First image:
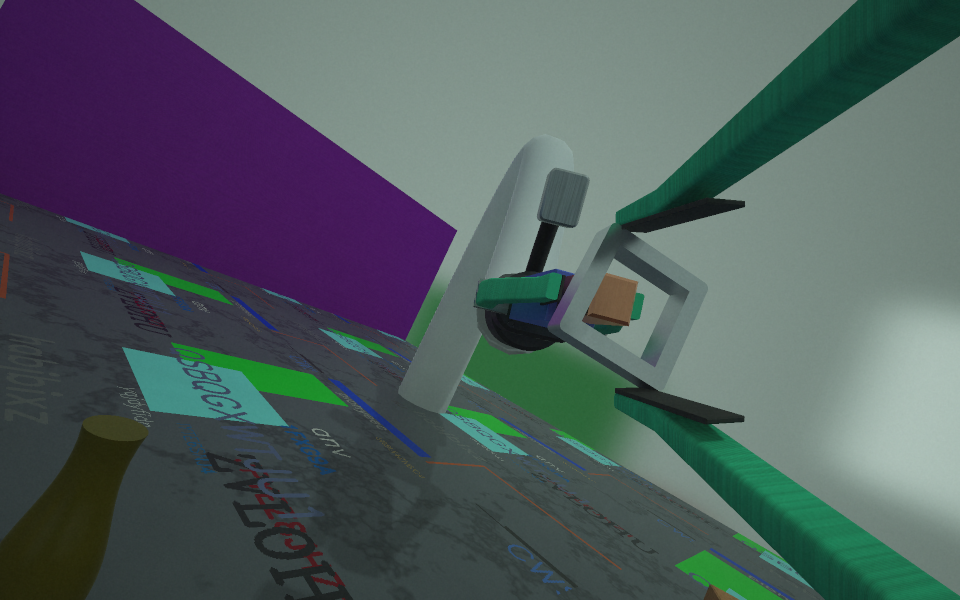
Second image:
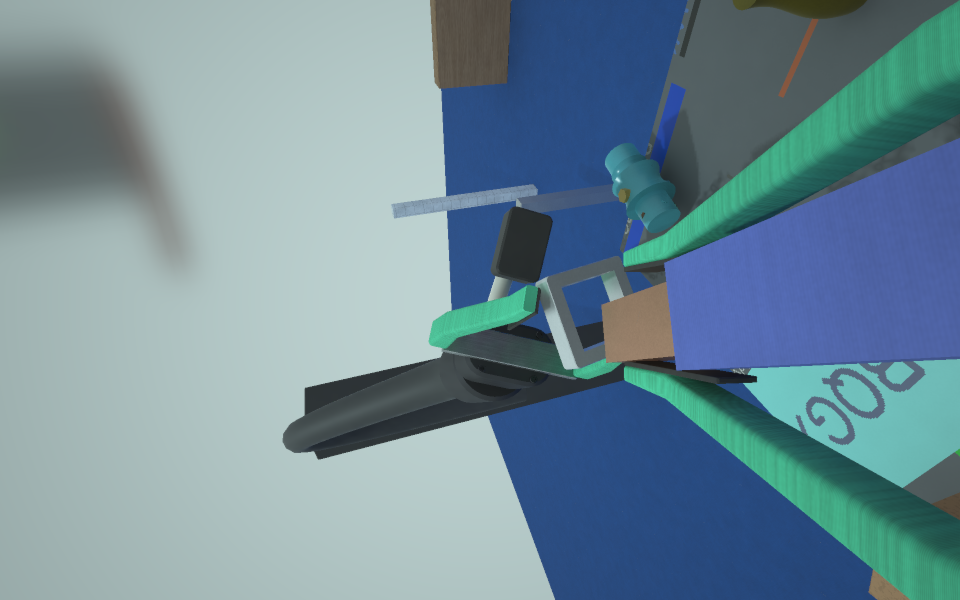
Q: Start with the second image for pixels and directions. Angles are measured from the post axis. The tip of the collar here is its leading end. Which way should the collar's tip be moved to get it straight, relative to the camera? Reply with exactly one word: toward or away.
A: toward
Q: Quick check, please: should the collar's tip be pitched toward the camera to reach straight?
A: Yes
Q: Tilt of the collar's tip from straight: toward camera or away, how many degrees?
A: Away, 6°
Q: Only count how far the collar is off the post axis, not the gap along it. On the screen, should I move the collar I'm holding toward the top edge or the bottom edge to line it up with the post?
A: bottom
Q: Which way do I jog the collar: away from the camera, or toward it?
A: toward
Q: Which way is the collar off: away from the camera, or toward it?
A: away
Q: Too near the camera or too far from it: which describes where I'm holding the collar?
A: Too far from it.
